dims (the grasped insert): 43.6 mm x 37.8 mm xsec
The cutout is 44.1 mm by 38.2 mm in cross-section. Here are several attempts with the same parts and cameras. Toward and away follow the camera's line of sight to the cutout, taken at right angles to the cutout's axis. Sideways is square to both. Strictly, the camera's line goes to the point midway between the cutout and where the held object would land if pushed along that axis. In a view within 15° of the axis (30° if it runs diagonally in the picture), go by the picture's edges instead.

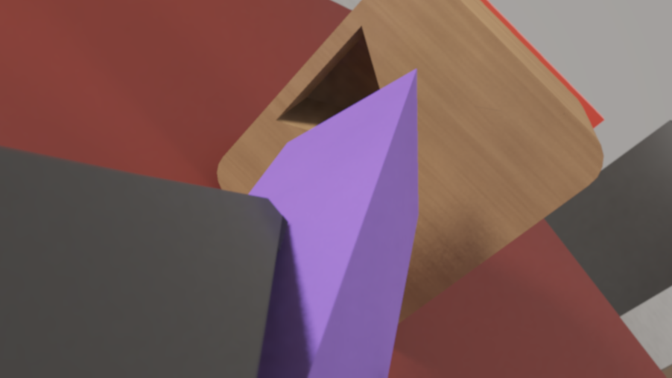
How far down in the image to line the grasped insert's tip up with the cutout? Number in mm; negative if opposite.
-4.7
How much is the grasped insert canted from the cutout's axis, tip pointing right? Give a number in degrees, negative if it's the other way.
-3
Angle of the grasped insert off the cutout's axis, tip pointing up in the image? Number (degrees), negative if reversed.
5
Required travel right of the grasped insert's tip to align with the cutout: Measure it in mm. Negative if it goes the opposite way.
-15.0

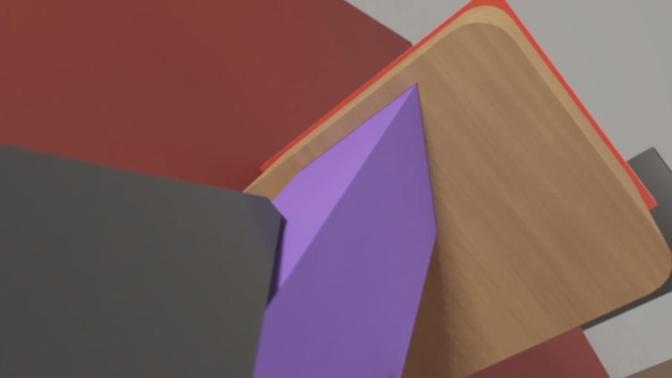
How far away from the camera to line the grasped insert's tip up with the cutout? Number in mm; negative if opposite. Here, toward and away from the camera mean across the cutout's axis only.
0.0
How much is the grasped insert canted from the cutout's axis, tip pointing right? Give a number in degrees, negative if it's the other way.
0
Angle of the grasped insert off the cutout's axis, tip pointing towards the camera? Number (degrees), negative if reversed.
0
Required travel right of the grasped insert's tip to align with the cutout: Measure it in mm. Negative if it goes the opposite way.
0.0

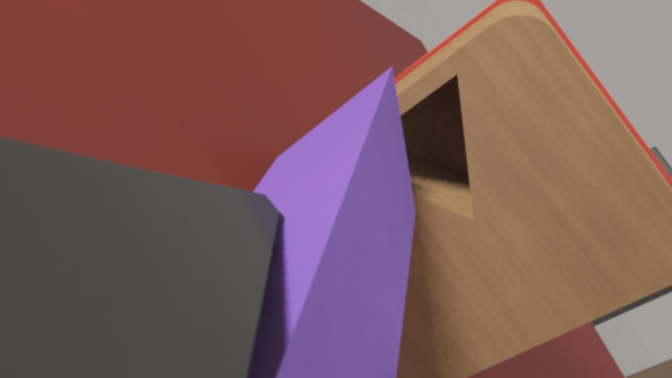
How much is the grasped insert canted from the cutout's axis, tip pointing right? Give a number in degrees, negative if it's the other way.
-6
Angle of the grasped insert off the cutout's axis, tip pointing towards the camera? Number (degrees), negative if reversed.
1
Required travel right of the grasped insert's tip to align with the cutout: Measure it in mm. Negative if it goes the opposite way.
16.1
